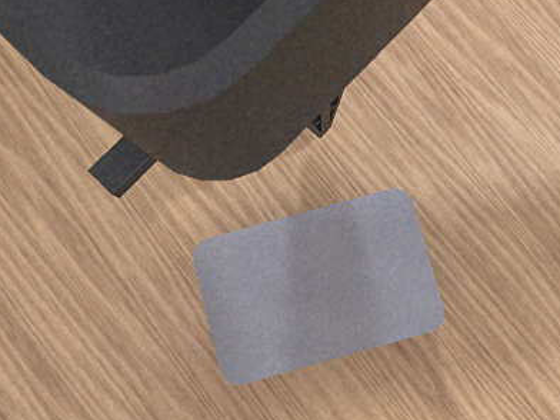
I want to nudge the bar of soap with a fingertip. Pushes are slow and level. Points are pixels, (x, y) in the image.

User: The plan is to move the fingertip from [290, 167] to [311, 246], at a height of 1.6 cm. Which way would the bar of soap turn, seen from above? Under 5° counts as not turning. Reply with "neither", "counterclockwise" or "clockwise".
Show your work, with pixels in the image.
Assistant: In the image, it goes mostly down.
The center of mass is at [318, 284].
The push's line passes through the center of mass.
Pushing down, through the center of mass, slides it with almost no turn.
Answer: neither
